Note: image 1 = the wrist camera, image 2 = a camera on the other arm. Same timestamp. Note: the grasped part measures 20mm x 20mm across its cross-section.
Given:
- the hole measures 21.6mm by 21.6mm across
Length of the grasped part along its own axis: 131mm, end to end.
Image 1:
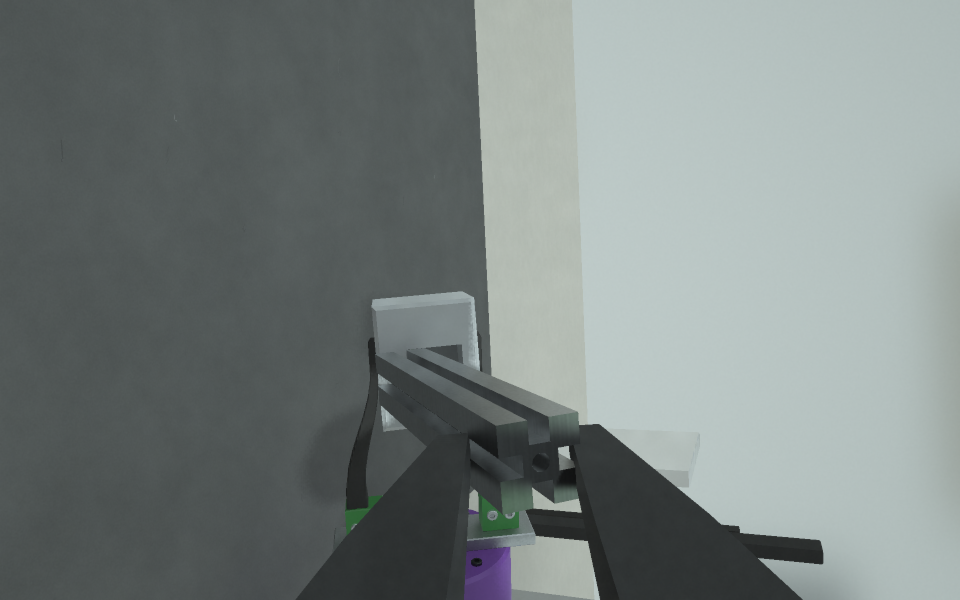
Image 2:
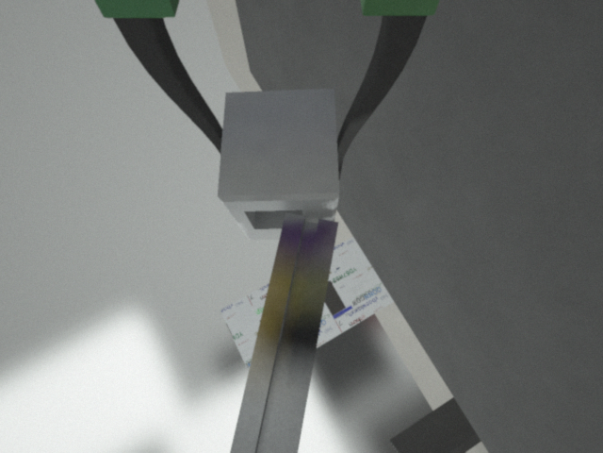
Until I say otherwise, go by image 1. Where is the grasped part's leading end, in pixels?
(401, 375)
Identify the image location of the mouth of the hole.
(437, 373)
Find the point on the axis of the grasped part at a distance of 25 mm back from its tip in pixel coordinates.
(418, 385)
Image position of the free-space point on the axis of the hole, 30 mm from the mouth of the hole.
(443, 387)
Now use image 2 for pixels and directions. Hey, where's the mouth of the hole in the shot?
(276, 220)
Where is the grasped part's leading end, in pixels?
(312, 225)
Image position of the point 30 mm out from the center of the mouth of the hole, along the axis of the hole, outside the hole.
(275, 296)
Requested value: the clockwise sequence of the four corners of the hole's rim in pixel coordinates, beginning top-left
(243, 211), (302, 210), (304, 228), (254, 229)
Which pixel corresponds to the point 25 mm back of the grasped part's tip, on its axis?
(299, 288)
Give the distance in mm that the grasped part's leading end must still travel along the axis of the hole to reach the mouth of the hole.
2.3 mm
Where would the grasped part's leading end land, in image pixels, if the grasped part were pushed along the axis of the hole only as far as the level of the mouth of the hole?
(311, 220)
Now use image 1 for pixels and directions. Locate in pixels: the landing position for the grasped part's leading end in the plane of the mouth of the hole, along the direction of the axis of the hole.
(401, 374)
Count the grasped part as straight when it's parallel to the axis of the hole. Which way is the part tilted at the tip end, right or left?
Left
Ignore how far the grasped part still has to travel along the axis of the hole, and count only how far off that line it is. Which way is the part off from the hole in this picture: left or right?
left
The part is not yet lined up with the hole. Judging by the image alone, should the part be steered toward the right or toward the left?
Toward the right
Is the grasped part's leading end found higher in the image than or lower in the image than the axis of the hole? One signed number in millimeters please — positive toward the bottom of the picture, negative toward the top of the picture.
0.3
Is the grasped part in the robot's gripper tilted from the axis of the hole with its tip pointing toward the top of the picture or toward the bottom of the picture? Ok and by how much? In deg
Down, 1 deg
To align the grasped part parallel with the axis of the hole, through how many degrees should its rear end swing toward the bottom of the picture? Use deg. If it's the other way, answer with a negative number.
1
